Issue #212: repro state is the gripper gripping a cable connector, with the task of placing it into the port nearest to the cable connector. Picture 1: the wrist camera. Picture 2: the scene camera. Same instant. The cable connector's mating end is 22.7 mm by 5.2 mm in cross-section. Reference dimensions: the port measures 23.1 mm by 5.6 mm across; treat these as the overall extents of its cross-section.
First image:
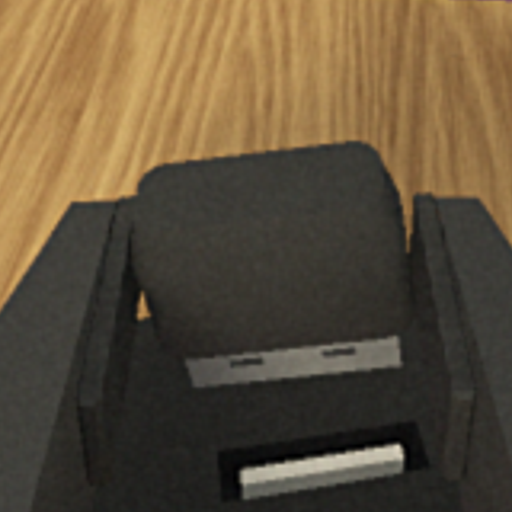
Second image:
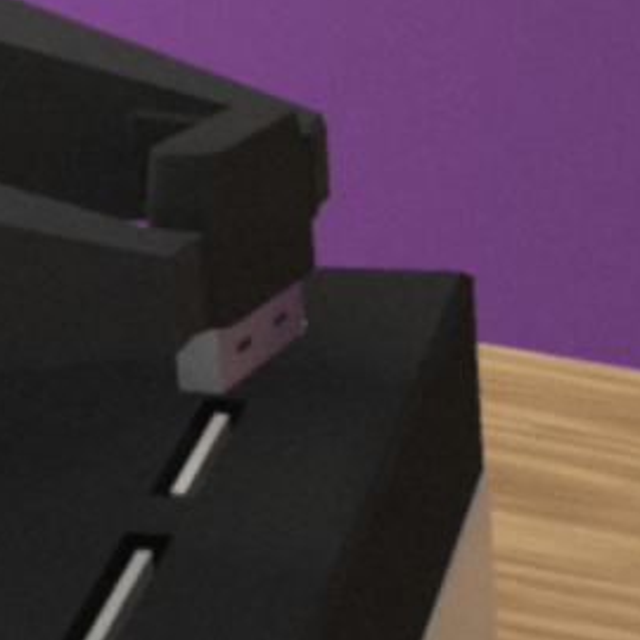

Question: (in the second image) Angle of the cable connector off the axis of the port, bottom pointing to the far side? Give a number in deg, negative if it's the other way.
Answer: -9.2
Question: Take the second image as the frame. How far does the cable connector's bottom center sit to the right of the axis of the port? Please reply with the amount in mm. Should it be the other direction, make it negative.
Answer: 6.1
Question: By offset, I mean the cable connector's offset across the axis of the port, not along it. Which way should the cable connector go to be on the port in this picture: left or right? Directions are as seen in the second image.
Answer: left
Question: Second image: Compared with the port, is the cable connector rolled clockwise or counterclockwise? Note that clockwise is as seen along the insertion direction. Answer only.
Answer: Clockwise
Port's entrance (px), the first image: (322, 459)
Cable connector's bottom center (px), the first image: (296, 355)
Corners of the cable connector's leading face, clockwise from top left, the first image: (197, 345), (395, 323), (401, 366), (194, 388)
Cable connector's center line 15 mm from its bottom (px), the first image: (276, 267)
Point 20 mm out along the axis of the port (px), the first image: (327, 338)
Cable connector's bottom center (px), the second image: (244, 361)
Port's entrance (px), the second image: (199, 446)
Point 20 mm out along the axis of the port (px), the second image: (182, 290)
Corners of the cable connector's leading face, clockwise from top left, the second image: (179, 392), (264, 330), (304, 332), (222, 395)
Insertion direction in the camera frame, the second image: [0.06, 0.90, 0.42]
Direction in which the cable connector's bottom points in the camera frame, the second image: [0.06, 0.96, 0.27]
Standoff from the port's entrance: 10.2 mm
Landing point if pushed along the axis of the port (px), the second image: (252, 439)
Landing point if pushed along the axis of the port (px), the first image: (295, 414)
